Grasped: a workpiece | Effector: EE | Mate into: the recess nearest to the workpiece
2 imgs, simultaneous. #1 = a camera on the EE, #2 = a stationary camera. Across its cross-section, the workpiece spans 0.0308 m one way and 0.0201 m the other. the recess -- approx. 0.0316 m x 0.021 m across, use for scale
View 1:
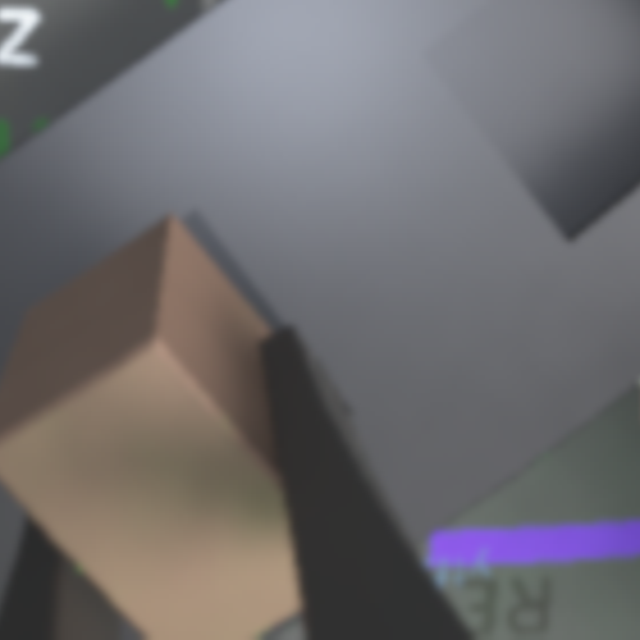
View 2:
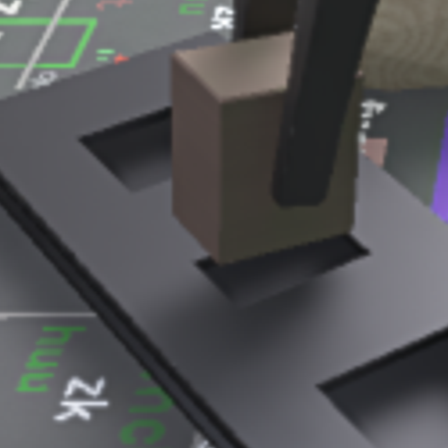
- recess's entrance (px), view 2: x=283, y=257
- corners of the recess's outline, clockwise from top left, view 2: x=192, y=262, x=324, y=210, x=372, y=253, x=238, y=309
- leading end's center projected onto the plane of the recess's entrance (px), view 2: x=271, y=262
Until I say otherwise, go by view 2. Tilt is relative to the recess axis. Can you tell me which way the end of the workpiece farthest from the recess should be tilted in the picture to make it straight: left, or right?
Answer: Left
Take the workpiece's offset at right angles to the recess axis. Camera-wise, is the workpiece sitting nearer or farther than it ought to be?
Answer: nearer
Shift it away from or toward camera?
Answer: Away
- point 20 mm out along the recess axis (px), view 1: x=191, y=401
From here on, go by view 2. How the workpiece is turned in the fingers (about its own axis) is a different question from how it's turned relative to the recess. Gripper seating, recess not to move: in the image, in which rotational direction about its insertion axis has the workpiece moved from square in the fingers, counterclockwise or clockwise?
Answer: Counterclockwise
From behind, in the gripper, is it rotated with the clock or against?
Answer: against
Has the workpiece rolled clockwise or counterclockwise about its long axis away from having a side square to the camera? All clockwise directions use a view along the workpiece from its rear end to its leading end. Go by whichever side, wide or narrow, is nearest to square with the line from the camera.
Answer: counterclockwise
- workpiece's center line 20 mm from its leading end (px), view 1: x=176, y=435
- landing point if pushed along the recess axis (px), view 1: x=188, y=343
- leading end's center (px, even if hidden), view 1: x=183, y=360
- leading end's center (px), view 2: x=263, y=225
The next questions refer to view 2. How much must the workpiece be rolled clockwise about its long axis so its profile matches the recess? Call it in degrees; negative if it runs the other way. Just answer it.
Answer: 1
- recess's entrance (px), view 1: x=202, y=361
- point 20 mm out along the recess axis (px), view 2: x=267, y=179
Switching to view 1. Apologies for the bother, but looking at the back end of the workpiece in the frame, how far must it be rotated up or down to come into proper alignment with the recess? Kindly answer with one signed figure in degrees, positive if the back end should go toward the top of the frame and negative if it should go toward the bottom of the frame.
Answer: +10°
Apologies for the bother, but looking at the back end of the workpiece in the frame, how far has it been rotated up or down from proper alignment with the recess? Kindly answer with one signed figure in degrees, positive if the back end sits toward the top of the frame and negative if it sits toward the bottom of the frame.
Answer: -10°
